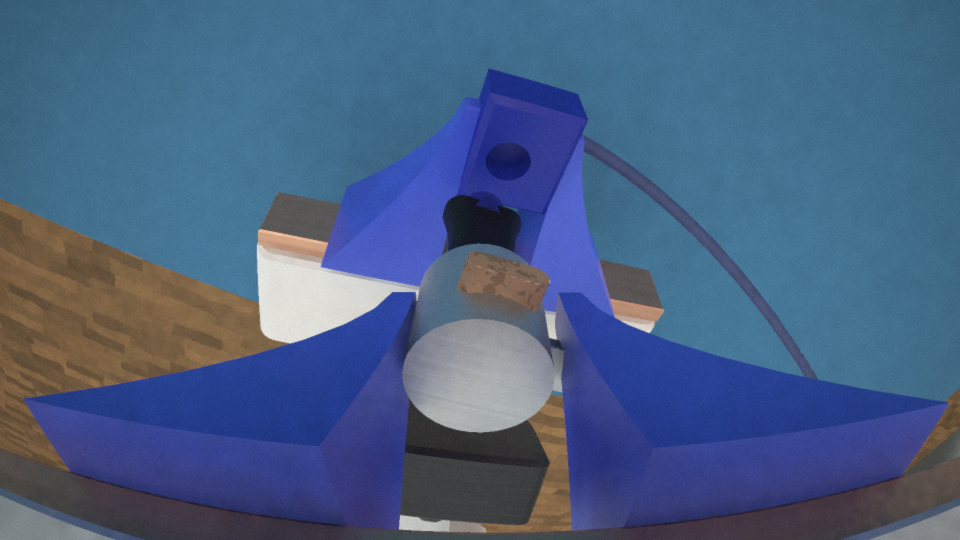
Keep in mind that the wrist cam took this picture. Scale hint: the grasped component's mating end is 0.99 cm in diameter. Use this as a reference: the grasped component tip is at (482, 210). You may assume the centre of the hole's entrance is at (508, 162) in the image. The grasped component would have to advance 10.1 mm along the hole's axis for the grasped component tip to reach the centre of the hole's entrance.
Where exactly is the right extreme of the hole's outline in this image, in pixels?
(530, 161)
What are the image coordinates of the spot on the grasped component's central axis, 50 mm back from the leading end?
(479, 347)
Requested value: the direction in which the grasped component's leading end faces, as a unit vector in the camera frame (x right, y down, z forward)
[0.01, -0.49, 0.87]
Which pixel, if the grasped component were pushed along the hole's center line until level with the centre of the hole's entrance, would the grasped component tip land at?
(482, 185)
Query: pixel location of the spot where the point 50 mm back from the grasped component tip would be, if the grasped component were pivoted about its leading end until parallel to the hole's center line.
(484, 403)
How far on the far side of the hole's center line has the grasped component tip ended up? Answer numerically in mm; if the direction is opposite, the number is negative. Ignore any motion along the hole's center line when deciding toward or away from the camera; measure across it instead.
+6.4
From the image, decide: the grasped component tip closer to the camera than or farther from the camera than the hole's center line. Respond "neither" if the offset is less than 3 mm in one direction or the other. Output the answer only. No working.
Farther
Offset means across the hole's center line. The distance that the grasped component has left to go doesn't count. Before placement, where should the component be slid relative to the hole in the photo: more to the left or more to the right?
It should be slid more to the right.
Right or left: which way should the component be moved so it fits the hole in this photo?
right
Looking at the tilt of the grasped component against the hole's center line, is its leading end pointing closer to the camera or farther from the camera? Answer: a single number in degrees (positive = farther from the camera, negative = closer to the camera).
+15
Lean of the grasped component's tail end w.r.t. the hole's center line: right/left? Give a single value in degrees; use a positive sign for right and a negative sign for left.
0
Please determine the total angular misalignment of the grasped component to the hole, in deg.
15 degrees
